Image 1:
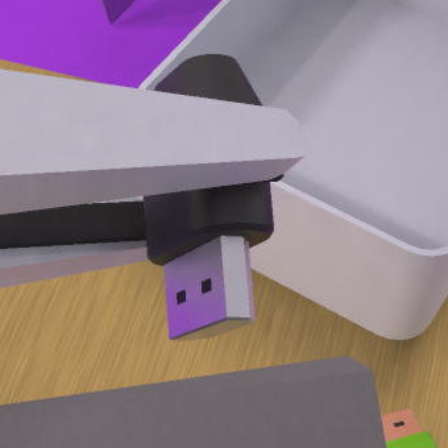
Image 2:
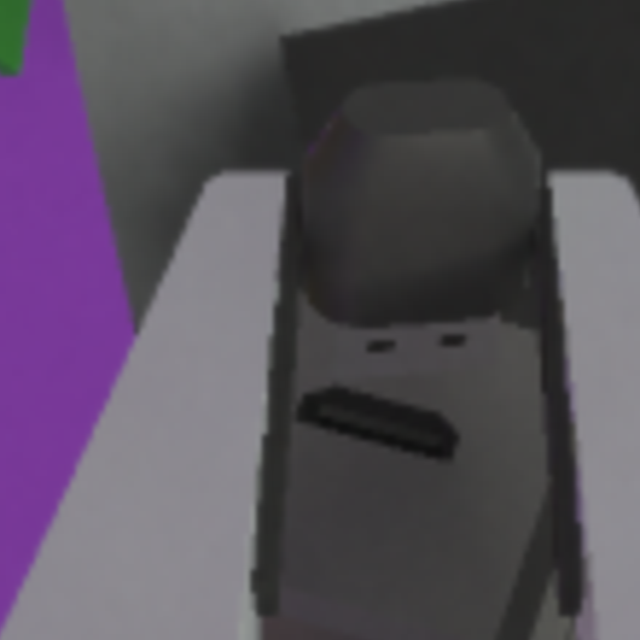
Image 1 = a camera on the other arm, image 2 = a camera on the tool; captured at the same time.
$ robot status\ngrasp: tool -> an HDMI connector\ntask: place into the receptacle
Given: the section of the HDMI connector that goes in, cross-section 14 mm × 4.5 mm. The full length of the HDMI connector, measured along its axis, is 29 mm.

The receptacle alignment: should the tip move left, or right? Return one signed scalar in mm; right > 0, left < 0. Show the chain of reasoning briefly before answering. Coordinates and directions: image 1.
Tip at (215, 330), receptacle at (193, 394)
Gap along the axis ≈ 6.3 mm
Pushed straight in, it lands at (224, 388)
Its miss has a component of 31.5 px right
Scale that way ≈ 9.26 px/mm
Offset = 31.5 / 9.26 = 3.4 mm
Final answer: -3.4
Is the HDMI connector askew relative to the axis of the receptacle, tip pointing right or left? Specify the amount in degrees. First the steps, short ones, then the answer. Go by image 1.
Tip at (215, 330)
20 mm back along its center line: (201, 153)
If it were straight, that would be at (188, 154)
The difference has a component of 12.9 px right
At about 8.99 px/mm, that's 12.9 / 8.99 = 1.4 mm
Its back end leans asin(1.4 / 20) = 4° that way, so its tip points left
Final answer: 4° left
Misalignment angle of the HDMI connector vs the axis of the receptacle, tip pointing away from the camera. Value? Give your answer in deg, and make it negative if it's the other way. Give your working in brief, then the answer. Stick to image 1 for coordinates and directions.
Tip at (215, 330)
20 mm back along its center line: (201, 153)
If it were straight, that would be at (188, 154)
The difference has a component of 0.4 px away from the camera
At about 2.66 px/mm, that's 0.4 / 2.66 = 0.2 mm
Its back end leans asin(0.2 / 20) = 1° that way, so its tip points toward the camera
Final answer: -1
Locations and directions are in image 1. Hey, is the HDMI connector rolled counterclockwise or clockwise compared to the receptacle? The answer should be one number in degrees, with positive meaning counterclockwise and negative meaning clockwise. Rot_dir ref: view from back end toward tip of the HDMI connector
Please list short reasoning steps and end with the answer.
Across its tip, its midline runs from (196, 330) to (233, 330)
Matched to the receptacle, that would run from (194, 332) to (235, 329)
So it's rolled about 26° counterclockwise
Final answer: 26
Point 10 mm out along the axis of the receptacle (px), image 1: (179, 304)
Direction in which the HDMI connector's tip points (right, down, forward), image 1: [0.07, 0.98, -0.18]
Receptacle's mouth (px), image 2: (379, 420)
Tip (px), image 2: (411, 356)
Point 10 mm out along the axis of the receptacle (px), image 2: (379, 354)
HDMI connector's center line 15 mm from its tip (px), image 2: (418, 237)
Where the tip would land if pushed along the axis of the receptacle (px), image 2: (410, 398)
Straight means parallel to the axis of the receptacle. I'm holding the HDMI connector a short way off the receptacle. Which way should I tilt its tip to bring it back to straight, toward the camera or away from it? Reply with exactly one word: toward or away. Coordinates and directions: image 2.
away
